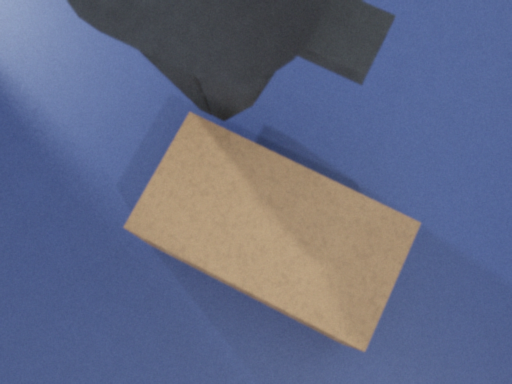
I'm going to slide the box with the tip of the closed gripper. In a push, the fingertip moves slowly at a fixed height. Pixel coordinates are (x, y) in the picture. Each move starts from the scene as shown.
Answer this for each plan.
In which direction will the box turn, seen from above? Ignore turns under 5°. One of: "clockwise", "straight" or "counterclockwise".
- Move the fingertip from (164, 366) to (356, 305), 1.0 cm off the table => counterclockwise
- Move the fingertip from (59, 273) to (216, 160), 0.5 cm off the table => clockwise
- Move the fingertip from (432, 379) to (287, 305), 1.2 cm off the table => clockwise
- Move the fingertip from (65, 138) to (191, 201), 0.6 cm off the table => straight
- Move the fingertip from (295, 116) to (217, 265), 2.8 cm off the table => counterclockwise
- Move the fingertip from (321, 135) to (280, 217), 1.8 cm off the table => straight
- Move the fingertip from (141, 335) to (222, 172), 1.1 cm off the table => clockwise
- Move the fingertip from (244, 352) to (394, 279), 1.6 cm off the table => counterclockwise
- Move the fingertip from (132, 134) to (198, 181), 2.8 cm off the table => straight
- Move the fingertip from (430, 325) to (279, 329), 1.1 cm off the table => clockwise
